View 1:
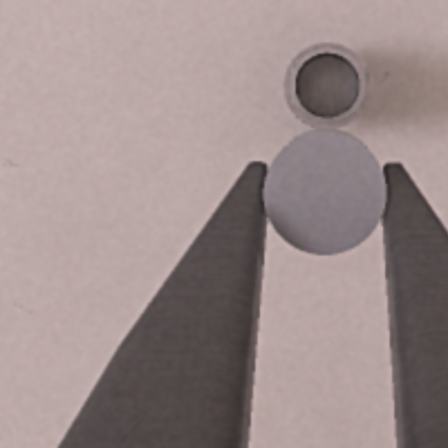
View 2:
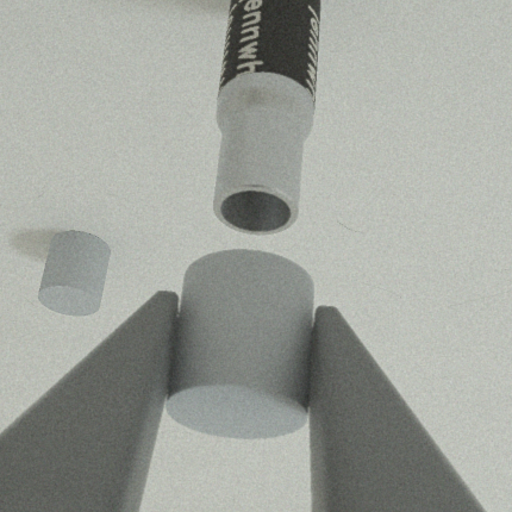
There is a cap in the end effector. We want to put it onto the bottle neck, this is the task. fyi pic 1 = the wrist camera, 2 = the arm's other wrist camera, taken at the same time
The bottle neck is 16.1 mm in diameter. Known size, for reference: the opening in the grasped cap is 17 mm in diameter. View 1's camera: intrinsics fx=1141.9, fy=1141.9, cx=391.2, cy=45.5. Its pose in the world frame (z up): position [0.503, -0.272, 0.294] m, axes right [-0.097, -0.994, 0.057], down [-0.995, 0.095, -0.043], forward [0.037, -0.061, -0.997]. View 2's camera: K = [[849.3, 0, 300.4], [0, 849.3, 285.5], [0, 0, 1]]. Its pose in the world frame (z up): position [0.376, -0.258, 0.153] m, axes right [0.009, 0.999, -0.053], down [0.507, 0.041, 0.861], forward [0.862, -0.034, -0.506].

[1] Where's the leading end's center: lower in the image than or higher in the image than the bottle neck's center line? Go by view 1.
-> lower
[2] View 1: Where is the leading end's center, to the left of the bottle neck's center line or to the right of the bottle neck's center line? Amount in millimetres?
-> left, 0.4 mm
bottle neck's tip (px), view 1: (327, 85)
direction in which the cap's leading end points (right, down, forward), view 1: [-0.06, 0.04, 1.00]
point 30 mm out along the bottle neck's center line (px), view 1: (327, 83)
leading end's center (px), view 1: (325, 183)
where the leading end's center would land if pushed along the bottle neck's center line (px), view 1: (325, 173)
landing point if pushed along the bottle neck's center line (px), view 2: (262, 151)
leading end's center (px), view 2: (249, 283)
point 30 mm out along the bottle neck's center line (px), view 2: (241, 357)
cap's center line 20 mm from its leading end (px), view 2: (237, 405)
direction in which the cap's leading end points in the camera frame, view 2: [0.05, -0.86, 0.51]
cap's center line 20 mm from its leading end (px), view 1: (325, 192)
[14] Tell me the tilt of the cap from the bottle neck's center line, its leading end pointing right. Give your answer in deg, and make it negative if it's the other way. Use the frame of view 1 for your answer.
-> 0
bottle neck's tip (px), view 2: (255, 211)
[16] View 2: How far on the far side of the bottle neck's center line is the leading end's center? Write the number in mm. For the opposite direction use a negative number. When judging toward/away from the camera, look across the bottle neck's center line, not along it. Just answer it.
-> -17.8
